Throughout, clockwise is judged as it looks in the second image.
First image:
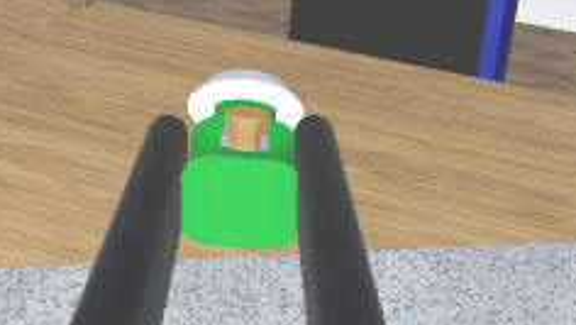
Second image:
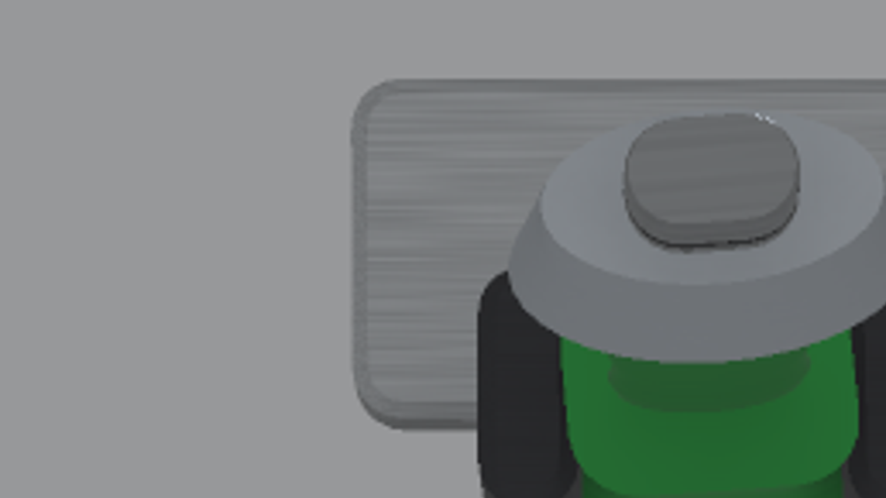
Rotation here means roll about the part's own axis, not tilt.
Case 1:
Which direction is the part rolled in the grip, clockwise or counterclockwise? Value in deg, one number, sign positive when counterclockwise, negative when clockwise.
5
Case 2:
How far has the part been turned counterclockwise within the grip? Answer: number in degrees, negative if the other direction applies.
5
